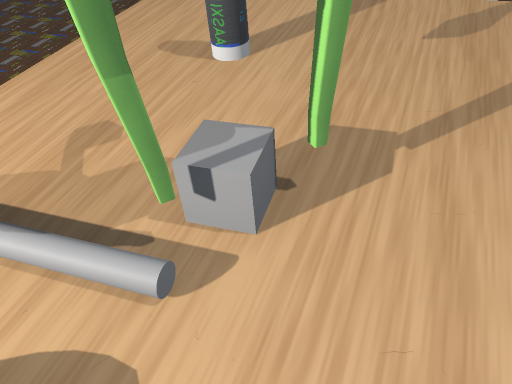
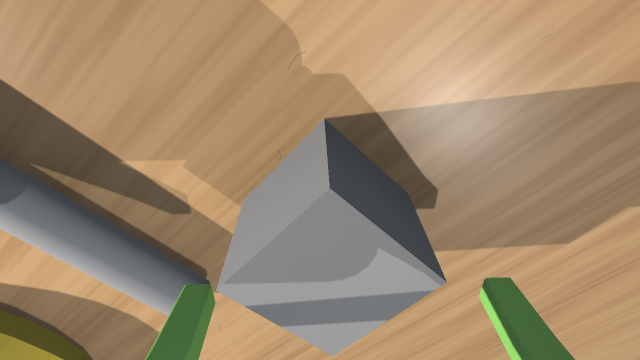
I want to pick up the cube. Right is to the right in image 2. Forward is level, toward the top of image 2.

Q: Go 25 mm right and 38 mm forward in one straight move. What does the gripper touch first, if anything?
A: The cube
